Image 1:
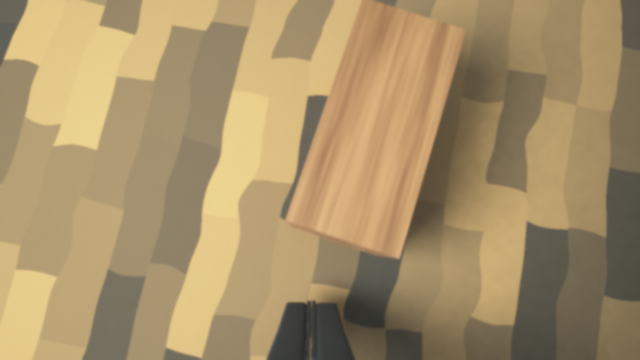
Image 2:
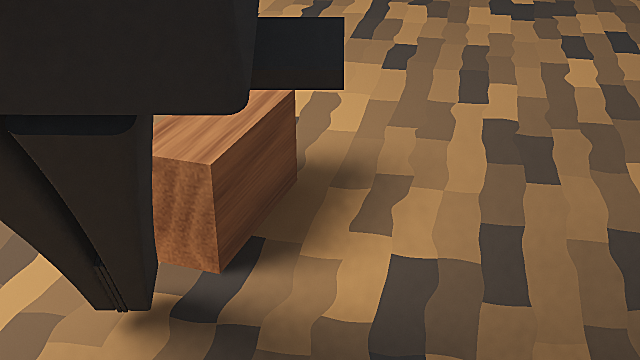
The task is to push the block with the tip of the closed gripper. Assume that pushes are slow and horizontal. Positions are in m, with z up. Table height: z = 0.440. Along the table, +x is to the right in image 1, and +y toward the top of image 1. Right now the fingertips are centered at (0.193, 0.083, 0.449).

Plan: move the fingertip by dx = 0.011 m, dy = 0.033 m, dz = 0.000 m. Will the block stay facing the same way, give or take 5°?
Yes.
